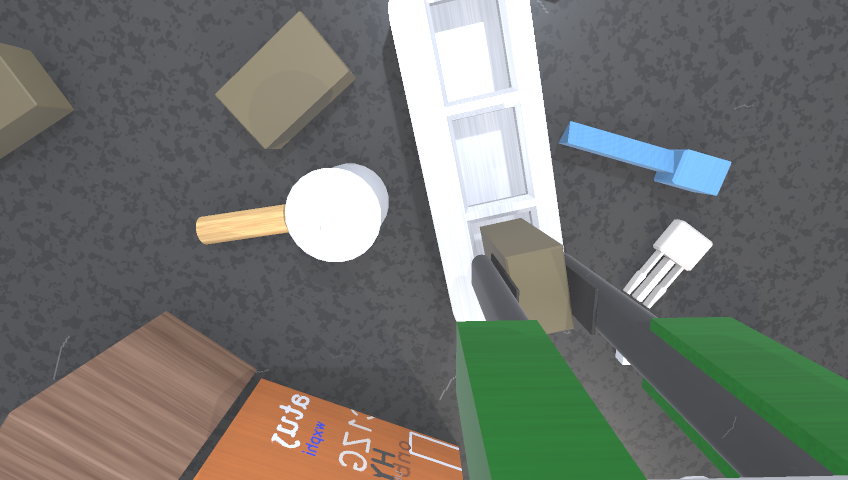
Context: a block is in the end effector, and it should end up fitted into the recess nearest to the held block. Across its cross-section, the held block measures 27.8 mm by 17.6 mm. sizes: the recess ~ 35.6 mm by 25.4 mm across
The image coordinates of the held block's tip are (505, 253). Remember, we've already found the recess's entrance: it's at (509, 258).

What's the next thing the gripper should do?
It's lined up and straight, so guide it straight in.

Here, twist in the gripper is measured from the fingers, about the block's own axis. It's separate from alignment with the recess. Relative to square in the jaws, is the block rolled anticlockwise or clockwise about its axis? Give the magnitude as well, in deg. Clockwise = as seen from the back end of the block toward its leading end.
12° anticlockwise

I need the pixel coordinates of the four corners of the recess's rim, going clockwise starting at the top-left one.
(472, 224), (532, 211), (544, 290), (487, 302)

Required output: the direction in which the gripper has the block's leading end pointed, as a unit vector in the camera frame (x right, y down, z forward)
[-0.02, -0.23, 0.97]

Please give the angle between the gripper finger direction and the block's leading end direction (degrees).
0

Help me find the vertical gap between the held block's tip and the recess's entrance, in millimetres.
0.5

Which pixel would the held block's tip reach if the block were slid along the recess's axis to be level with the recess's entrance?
(505, 253)
